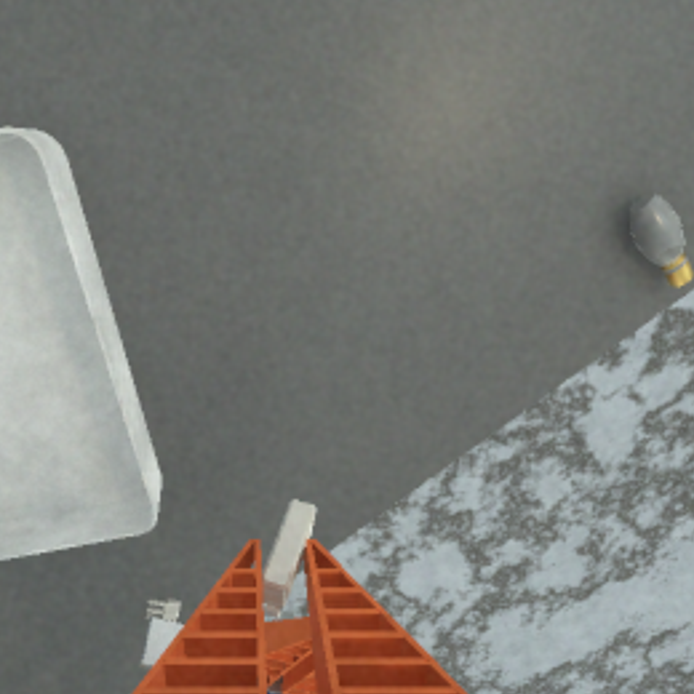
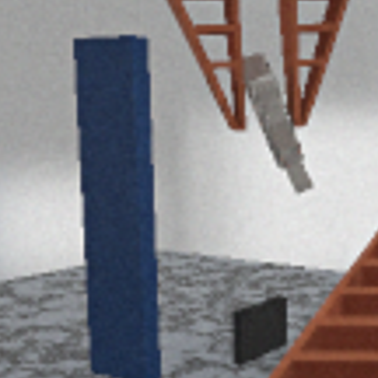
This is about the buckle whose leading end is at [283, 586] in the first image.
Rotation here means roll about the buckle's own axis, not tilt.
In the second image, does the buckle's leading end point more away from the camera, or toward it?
Toward
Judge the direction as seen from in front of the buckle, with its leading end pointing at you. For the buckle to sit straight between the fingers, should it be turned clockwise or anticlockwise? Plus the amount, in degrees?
20 degrees clockwise
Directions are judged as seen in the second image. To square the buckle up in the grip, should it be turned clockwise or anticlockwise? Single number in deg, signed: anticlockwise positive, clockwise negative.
-20
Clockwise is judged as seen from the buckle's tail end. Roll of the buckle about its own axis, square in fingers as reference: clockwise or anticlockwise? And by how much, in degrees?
20 degrees clockwise
